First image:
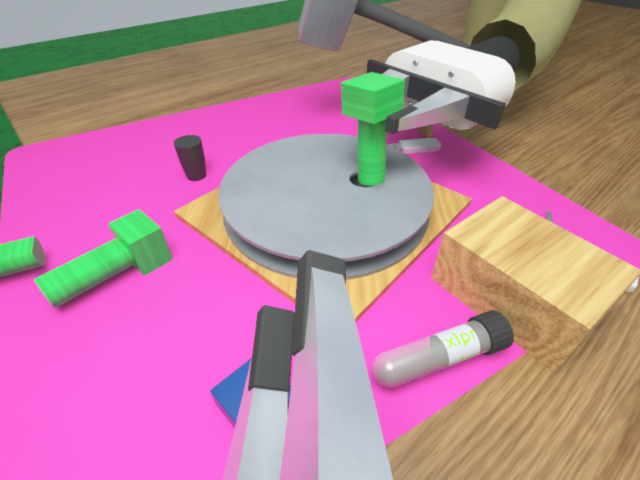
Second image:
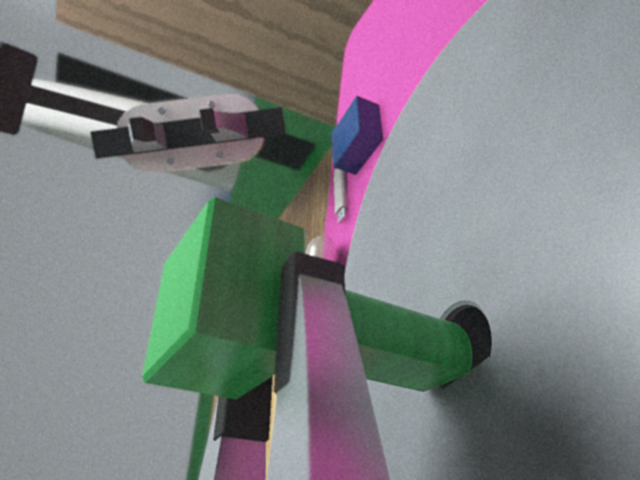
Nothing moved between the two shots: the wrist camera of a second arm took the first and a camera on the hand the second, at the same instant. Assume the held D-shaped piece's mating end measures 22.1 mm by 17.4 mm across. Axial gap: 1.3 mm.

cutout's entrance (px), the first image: [364, 178]
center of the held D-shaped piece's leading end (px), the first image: [371, 178]
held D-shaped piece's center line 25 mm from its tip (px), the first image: [371, 150]
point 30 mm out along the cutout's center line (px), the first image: [366, 145]
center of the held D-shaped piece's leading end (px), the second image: [442, 360]
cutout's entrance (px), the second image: [458, 346]
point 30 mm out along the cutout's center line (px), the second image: [363, 325]
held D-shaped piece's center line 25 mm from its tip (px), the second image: [370, 341]
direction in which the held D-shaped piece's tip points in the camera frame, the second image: [0.85, 0.30, 0.43]
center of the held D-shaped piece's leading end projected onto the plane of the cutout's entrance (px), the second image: [446, 361]
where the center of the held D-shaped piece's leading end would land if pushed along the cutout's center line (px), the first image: [371, 180]
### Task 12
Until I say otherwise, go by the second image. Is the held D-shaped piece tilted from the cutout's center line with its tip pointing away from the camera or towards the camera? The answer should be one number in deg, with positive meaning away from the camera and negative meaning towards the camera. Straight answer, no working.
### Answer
+6
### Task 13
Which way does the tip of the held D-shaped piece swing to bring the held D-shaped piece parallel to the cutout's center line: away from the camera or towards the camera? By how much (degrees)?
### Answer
6 degrees towards
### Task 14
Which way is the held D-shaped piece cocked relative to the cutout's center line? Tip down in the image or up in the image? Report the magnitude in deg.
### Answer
2 degrees down
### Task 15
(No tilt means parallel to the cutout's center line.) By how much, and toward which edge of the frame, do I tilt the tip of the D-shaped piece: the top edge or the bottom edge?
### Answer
2° toward the top edge
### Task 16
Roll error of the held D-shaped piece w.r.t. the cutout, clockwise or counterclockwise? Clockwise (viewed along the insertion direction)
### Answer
clockwise
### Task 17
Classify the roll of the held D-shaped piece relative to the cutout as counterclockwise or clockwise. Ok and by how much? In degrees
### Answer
6 degrees clockwise
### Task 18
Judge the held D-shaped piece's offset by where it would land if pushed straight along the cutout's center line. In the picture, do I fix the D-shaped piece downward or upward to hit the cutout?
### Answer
Fix it upward in the picture.
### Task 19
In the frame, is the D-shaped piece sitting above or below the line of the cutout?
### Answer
Below
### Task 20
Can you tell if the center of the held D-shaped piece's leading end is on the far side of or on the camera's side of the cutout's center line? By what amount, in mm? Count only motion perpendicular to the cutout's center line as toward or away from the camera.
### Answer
4.2 mm to the far side
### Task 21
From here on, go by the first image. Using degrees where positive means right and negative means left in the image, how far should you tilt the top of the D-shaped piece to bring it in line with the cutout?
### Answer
4°
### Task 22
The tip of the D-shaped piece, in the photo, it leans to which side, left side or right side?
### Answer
right
